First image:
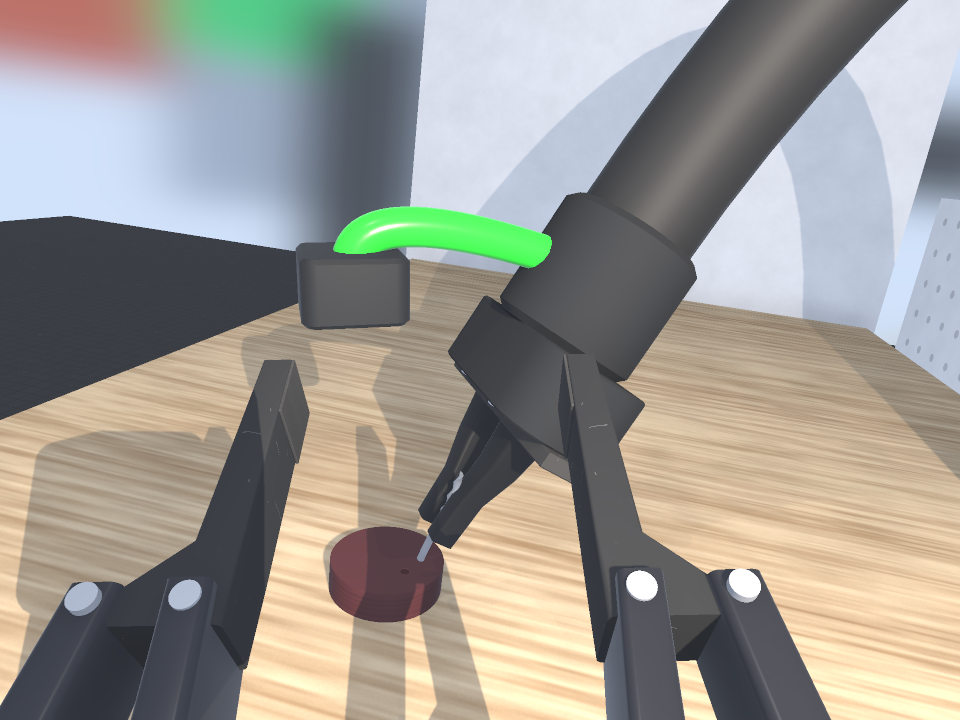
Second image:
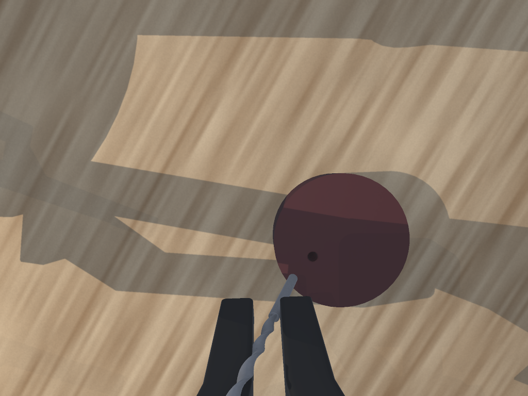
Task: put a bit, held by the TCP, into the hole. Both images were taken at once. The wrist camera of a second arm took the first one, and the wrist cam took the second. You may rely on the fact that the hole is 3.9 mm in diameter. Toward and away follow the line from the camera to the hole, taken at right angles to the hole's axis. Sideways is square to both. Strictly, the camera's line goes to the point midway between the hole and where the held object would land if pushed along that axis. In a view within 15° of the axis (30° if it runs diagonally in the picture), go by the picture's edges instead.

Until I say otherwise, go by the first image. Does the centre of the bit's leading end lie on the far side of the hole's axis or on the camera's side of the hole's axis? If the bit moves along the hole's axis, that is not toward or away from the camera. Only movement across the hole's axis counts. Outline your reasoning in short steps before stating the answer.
The first image: leading end at [420, 558], hole at [404, 571]
The second image: leading end at [293, 277], hole at [312, 256]
Let g be the gap along the axis, d the offset away from the first image's camera, and s the offset to the right in the first image
s ≈ 6.2 mm
In the first image it looks 5.4 mm out along the axis: 0.81 g + 0.58 d - 0.01 s = 5.4
In the second image it looks -9.6 mm across the axis (right is positive): 0.7 d - 0.71 s = -9.6
Solving: g = 12.1 mm, d = -7.4 mm
Final answer: Camera's side
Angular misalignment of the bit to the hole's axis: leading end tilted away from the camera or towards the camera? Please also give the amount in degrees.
16° away
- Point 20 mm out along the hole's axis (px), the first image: [408, 532]
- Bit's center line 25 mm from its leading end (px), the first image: [438, 521]
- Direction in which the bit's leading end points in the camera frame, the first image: [-0.35, 0.78, 0.51]
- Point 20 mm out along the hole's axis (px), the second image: [322, 273]
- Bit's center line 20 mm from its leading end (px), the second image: [277, 309]
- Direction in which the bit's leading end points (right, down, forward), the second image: [0.31, -0.24, 0.92]
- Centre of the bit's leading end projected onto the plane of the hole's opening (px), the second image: [290, 267]
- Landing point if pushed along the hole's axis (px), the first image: [417, 582]
